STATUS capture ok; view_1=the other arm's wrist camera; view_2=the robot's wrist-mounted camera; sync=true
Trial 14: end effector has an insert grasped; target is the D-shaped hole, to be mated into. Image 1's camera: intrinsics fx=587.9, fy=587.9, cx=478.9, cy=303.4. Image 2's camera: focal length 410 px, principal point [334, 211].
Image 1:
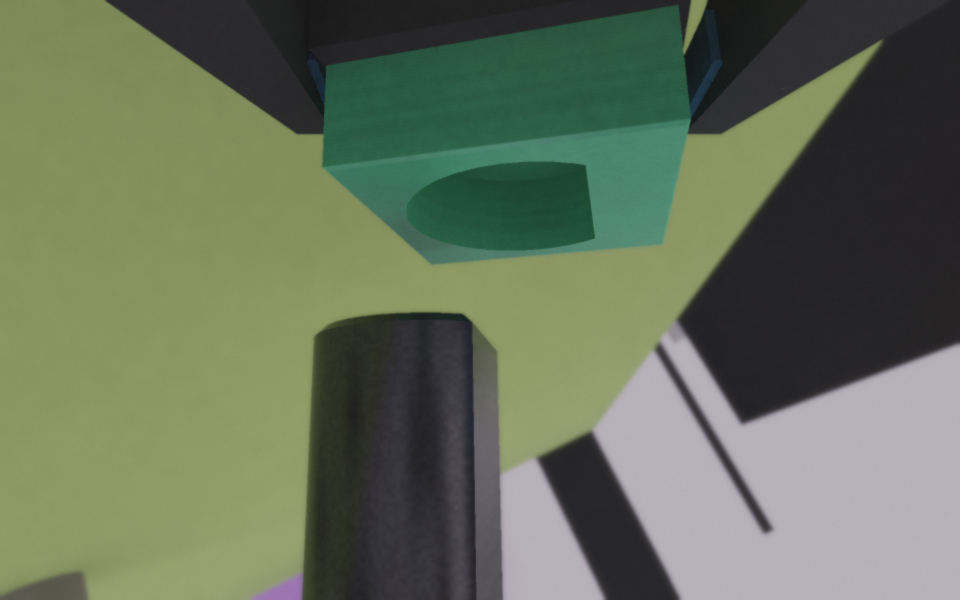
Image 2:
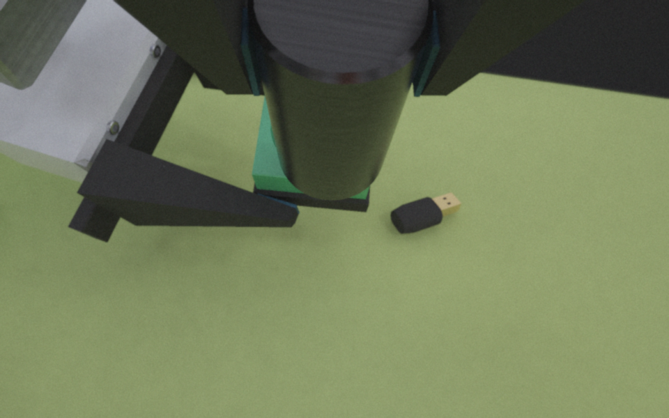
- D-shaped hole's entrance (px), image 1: [523, 214]
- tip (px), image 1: [425, 332]
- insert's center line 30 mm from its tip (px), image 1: [424, 561]
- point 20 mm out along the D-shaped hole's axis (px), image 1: [529, 367]
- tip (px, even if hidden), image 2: [331, 152]
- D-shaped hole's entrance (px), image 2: [316, 127]
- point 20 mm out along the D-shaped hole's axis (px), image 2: [316, 92]
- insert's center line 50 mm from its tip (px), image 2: [339, 22]
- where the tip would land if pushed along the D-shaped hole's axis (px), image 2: [329, 171]
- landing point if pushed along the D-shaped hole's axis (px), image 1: [425, 239]

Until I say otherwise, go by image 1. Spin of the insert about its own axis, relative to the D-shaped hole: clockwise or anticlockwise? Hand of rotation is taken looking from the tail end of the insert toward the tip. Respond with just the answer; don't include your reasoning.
clockwise

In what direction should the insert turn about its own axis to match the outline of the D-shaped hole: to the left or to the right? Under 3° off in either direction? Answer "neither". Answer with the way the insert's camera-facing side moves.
left

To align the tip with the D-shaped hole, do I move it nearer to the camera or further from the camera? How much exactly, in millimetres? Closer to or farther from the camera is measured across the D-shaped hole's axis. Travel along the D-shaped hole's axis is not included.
nearer, 9 mm

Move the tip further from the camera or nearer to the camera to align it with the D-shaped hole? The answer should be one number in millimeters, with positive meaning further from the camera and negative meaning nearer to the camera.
-9

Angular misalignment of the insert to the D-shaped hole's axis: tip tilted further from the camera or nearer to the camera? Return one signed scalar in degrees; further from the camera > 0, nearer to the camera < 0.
0

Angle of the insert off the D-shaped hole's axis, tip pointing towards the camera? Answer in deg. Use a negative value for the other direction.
0

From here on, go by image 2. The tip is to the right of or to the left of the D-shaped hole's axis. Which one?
right
